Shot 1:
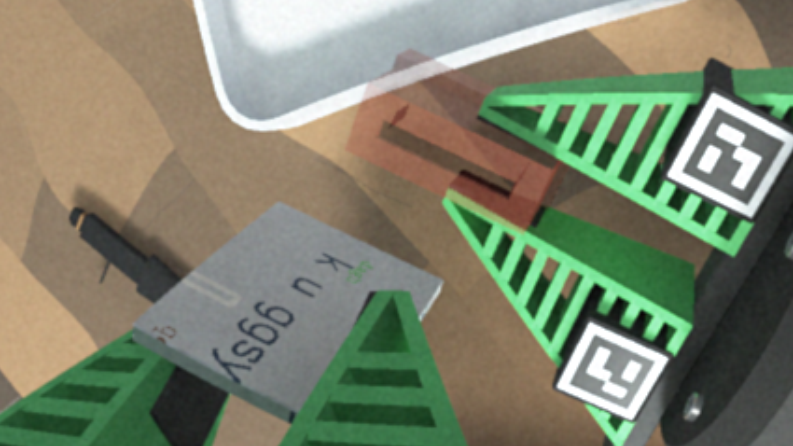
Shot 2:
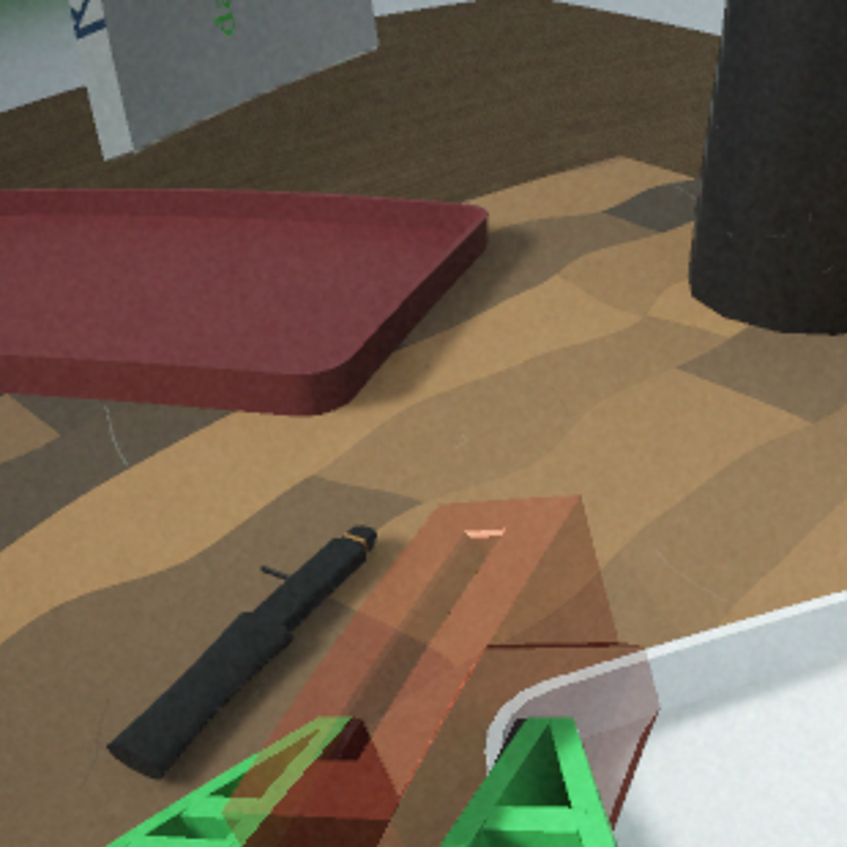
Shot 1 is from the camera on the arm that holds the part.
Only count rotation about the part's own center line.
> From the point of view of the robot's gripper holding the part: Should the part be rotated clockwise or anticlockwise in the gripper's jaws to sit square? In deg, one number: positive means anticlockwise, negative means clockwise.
28
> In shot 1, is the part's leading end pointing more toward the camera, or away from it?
away
